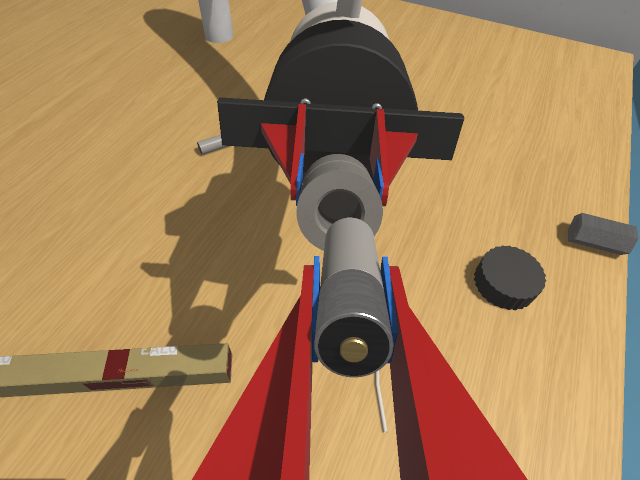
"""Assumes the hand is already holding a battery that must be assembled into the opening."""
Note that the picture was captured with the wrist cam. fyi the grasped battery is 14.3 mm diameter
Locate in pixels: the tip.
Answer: [349, 240]

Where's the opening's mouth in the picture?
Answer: [339, 213]

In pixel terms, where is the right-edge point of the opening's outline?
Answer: [361, 210]

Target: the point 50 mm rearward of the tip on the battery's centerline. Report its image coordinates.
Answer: [353, 347]

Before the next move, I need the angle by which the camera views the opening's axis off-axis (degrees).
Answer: 17°

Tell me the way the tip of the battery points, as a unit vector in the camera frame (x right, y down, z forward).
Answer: [0.05, -0.39, 0.92]

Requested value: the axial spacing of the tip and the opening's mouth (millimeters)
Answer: 26.9 mm

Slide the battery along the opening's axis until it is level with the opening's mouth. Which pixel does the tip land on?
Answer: [345, 213]

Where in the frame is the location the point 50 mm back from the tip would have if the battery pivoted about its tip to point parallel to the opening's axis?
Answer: [364, 338]

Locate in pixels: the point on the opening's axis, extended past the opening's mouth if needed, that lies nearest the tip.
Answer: [342, 240]

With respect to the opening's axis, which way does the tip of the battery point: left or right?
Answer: right

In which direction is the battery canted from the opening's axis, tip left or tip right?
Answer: right

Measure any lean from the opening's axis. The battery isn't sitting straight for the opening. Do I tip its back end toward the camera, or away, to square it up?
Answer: Toward

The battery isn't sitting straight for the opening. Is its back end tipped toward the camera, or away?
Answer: Away
